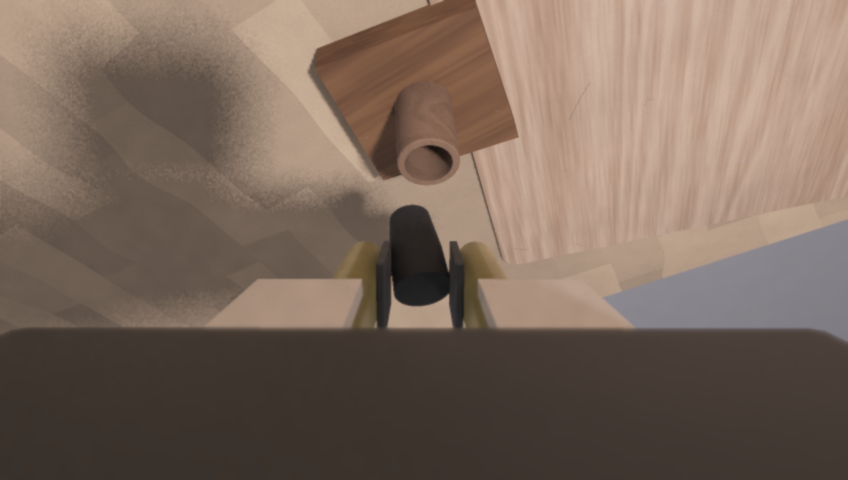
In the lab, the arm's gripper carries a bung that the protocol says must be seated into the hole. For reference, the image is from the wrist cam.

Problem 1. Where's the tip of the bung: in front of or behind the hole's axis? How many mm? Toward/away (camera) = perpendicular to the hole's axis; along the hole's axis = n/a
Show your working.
Tip at [409, 218], hole at [428, 163]
Gap along the axis ≈ 21.1 mm
Pushed straight in, it lands at [407, 169]
Its miss has a component of 3.9 px away from the viewer
Scale that way ≈ 2.36 px/mm
Offset = 3.9 / 2.36 = 1.7 mm
Final answer: Behind, 1.7 mm
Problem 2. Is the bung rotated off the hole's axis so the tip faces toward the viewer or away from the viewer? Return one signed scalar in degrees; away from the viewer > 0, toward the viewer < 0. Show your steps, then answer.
If it were straight, the bung would be seen about 48° from end-on
It's seen about 48° from end-on
Its back end leans 48 - 48 = 0°
Final answer: 0
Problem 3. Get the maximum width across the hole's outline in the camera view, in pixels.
48 px
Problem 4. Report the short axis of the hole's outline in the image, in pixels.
36 px
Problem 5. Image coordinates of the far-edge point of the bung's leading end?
[410, 231]
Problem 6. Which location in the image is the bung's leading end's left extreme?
[389, 221]
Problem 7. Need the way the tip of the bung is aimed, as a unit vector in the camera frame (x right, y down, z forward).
[-0.15, -0.76, 0.63]
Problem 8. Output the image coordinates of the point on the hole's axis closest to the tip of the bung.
[433, 213]
